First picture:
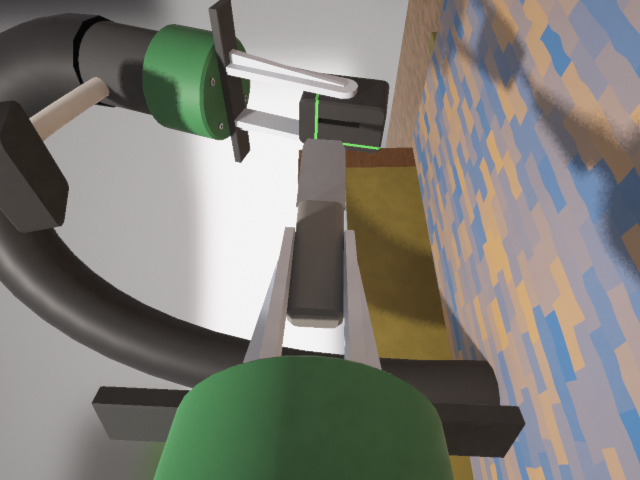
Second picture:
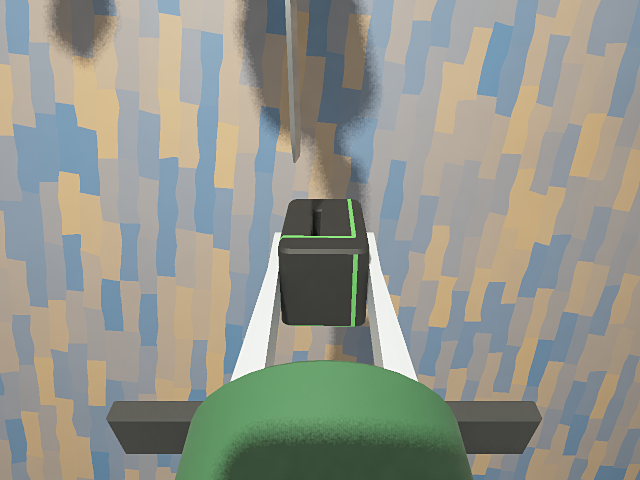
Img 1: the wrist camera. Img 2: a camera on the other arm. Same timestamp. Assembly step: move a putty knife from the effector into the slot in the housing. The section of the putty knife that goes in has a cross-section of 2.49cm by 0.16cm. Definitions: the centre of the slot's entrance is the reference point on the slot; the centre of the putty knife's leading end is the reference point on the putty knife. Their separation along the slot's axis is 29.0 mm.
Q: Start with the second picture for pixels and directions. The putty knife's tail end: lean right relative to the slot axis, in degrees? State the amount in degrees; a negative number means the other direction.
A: -0.6

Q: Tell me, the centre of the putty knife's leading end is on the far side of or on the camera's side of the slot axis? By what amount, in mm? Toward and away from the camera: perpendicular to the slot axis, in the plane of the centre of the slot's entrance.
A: camera's side, 5 mm

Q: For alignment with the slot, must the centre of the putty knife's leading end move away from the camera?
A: yes

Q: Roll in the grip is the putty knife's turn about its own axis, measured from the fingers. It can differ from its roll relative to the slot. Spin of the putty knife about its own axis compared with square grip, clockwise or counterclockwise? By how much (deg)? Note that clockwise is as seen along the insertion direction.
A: clockwise, 0.8°

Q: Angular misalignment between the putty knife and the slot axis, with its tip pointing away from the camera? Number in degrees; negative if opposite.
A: -7.2

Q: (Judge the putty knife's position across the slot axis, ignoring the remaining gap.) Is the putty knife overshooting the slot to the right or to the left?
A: left

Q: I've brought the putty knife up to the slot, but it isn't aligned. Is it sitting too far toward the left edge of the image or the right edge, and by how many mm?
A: The left edge, 7 mm
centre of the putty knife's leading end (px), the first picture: (324, 140)
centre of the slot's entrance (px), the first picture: (338, 123)
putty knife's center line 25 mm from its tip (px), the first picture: (322, 167)
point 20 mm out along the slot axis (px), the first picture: (334, 142)
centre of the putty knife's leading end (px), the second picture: (296, 159)
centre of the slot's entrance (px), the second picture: (316, 221)
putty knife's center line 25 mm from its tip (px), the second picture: (294, 90)
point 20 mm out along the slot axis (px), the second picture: (315, 177)
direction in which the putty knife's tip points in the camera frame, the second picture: [0.01, 0.95, 0.32]
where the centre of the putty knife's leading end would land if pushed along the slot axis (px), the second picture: (298, 226)
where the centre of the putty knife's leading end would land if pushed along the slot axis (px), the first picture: (331, 112)

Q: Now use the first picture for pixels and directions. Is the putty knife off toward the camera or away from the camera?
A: toward the camera

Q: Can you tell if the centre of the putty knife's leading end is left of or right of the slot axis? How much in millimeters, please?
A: left, 6 mm

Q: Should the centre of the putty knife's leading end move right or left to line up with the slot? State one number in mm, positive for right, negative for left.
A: 6
